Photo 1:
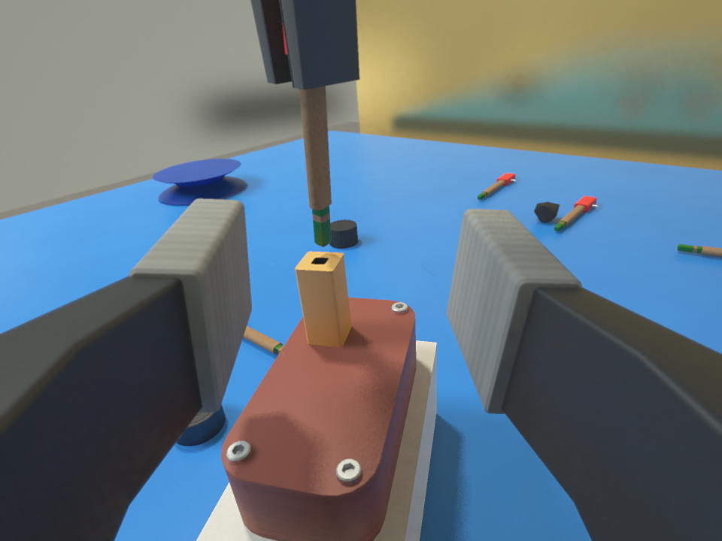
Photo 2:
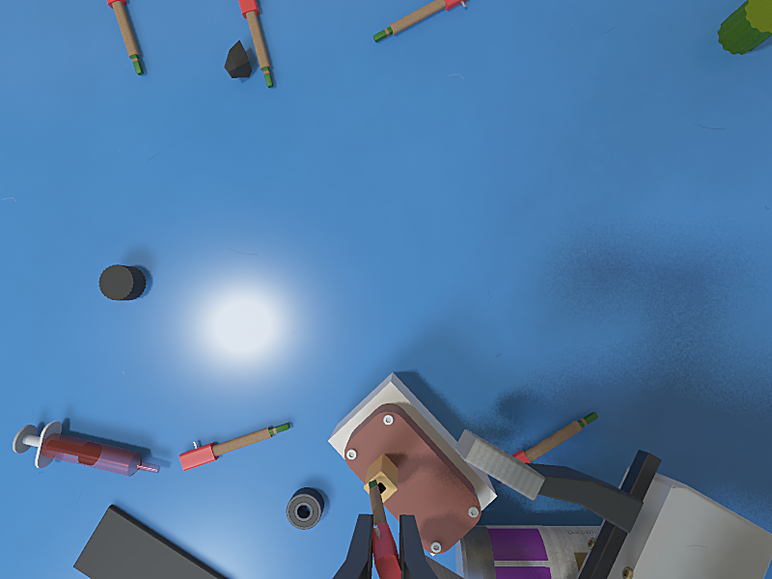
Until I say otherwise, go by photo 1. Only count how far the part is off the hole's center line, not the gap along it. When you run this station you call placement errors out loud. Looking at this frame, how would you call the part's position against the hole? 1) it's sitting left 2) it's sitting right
2
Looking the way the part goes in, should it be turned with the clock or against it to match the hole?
Against it
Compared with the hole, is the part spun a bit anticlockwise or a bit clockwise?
clockwise
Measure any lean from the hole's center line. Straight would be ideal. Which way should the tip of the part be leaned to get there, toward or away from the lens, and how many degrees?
Toward the lens, 7.5°
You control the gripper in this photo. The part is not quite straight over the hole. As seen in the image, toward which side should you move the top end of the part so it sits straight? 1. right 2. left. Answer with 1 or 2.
2
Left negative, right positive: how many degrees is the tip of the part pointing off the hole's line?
-3.0°
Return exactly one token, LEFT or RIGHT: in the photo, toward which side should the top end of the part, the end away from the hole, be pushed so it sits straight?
LEFT
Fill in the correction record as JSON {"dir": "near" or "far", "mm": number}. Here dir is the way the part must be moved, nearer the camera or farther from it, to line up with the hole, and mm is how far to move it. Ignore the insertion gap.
{"dir": "near", "mm": 4}
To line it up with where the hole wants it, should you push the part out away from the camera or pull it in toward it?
Pull in
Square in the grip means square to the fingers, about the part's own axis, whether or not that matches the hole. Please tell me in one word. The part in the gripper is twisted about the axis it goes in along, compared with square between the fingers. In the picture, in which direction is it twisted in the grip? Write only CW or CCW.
CCW
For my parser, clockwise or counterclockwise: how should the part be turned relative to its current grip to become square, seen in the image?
clockwise
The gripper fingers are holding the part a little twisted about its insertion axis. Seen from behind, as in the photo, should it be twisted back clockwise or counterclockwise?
Clockwise
